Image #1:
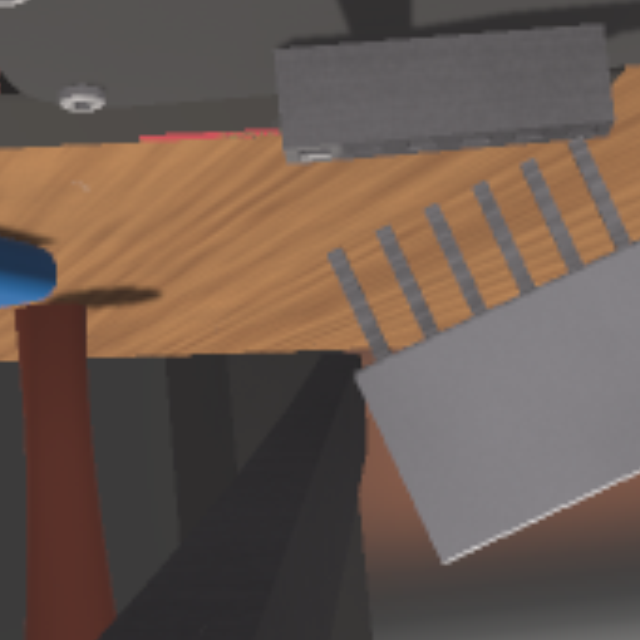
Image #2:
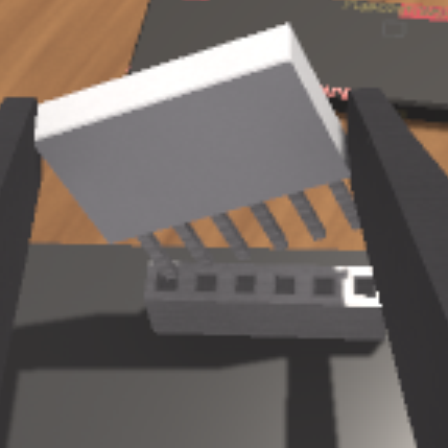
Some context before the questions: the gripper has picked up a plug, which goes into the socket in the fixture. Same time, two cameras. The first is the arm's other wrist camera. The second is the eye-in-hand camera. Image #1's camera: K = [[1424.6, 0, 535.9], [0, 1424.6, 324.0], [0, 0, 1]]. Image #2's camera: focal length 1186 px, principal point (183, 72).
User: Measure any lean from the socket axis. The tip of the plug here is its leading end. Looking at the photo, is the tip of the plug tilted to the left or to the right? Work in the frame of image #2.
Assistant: To the right.
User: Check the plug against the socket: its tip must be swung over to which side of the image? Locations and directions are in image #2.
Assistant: Left
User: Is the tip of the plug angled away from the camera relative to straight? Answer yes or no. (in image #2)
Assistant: no
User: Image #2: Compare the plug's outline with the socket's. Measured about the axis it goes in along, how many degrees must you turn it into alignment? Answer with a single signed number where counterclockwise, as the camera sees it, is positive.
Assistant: -6 degrees
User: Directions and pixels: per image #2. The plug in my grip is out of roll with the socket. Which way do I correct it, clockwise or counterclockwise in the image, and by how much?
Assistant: Clockwise, by 6°.
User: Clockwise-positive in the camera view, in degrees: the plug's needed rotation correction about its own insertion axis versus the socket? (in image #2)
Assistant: 6°
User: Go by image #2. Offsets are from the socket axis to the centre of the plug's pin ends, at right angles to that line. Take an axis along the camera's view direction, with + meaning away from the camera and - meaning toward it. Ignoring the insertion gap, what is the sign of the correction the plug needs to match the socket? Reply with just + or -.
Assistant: -
